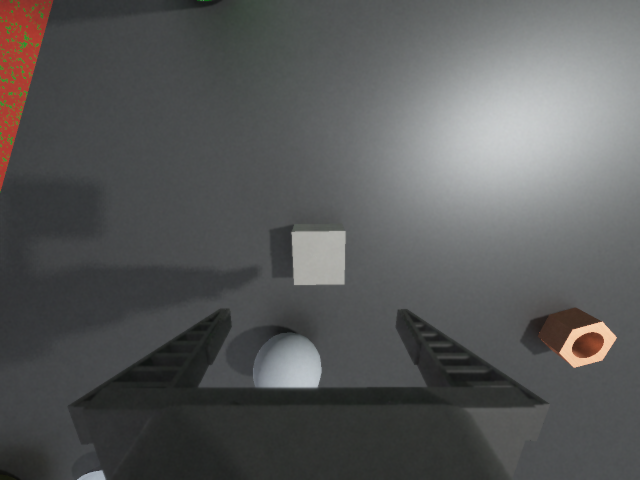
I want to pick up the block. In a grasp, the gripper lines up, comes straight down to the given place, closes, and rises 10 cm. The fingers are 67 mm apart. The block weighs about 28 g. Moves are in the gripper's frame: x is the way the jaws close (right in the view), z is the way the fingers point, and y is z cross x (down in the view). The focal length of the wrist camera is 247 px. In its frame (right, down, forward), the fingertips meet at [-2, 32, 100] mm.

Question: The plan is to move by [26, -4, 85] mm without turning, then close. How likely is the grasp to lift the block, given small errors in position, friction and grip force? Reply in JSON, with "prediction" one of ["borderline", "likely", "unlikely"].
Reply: {"prediction": "unlikely"}
